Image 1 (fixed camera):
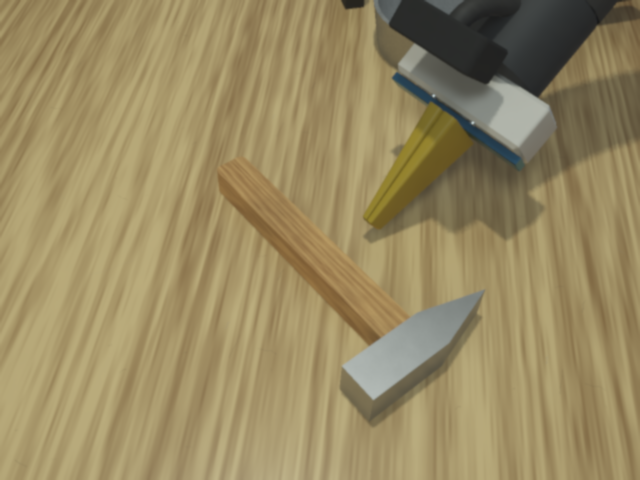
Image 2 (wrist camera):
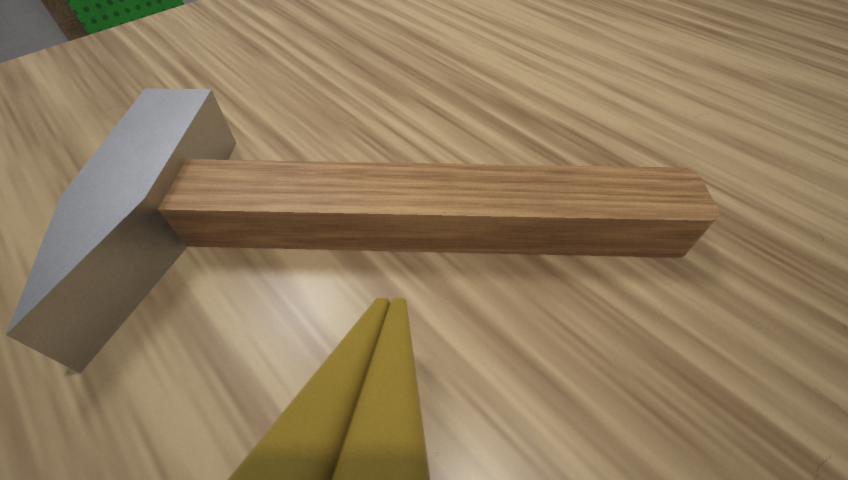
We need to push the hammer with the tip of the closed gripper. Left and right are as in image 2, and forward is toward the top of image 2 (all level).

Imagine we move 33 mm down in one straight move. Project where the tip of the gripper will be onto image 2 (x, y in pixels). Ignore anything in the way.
(398, 369)

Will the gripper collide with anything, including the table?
Yes
